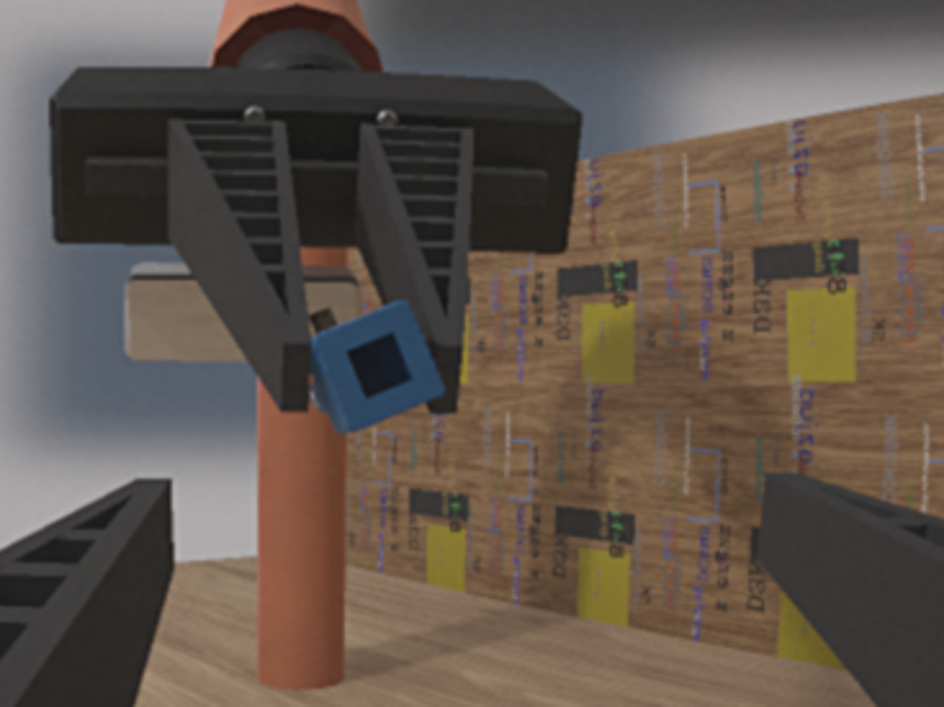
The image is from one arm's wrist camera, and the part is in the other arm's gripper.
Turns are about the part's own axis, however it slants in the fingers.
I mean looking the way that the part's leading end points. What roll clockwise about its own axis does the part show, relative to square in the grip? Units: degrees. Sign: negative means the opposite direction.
23
